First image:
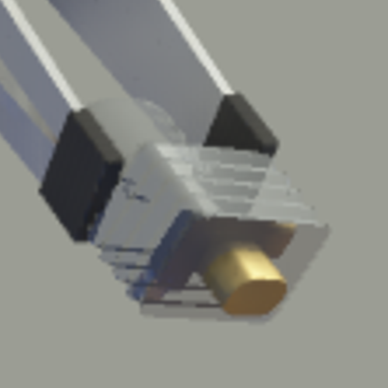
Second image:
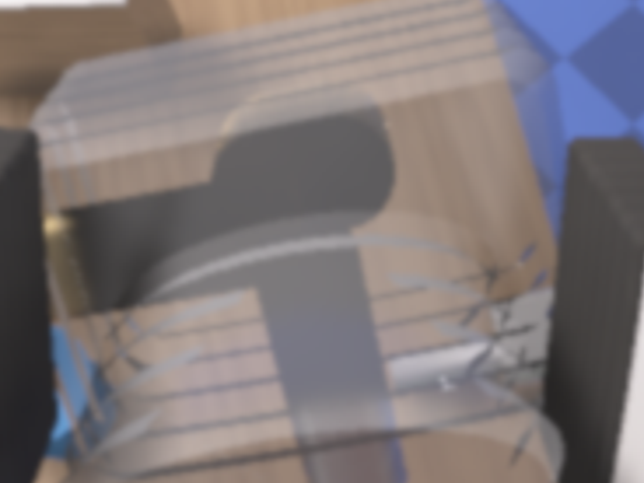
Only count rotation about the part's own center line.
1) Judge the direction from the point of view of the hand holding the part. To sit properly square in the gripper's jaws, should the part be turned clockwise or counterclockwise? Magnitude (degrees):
clockwise, 13 degrees
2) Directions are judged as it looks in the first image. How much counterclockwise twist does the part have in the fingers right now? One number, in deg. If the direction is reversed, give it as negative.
-13
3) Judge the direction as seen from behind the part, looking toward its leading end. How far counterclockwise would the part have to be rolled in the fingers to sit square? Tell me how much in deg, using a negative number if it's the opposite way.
-13
